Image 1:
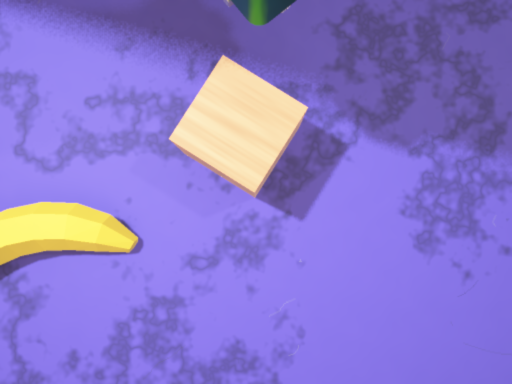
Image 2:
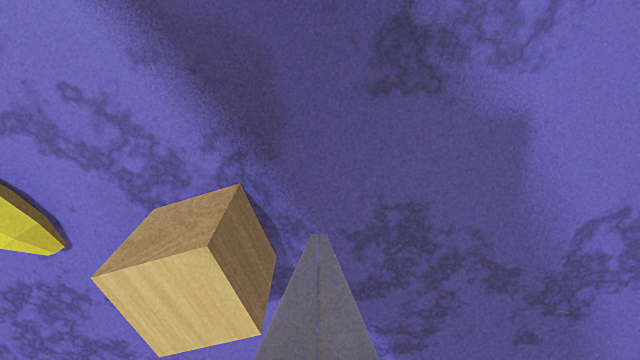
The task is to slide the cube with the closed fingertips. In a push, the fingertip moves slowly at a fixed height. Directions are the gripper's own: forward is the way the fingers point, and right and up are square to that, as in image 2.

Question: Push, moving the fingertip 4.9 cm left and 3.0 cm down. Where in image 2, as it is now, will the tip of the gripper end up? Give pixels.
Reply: (217, 285)

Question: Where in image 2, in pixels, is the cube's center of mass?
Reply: (201, 265)

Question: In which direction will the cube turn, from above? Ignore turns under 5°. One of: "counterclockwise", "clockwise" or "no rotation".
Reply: no rotation

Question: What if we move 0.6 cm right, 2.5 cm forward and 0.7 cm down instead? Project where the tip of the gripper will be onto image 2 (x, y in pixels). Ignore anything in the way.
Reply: (330, 217)

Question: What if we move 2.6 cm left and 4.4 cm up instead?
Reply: (251, 141)

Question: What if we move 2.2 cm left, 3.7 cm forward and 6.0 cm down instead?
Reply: (283, 277)

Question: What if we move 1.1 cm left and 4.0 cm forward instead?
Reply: (300, 193)

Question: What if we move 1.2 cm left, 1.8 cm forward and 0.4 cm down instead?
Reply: (294, 221)

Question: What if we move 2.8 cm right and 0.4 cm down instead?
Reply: (382, 244)

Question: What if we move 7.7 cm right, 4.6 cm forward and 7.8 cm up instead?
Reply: (489, 40)
